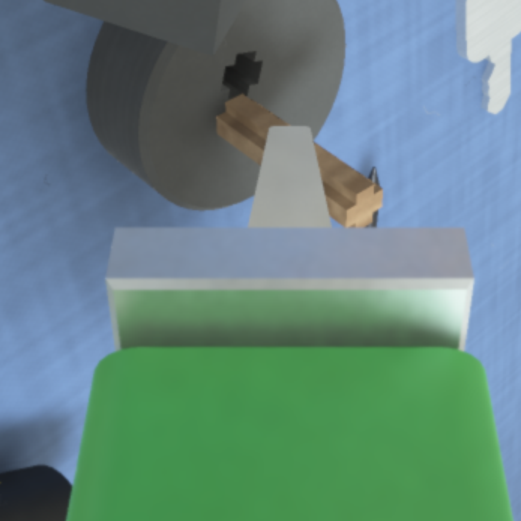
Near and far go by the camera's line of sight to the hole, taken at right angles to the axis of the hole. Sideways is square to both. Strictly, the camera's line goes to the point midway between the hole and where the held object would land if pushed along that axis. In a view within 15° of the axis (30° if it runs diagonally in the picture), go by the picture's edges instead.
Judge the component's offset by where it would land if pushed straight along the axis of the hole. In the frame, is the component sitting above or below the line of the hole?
Below
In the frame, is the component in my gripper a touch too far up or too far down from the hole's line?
down
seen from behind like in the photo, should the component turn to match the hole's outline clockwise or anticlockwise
clockwise
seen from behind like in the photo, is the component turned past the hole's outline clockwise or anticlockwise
anticlockwise
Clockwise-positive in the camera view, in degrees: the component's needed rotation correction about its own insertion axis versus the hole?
16°
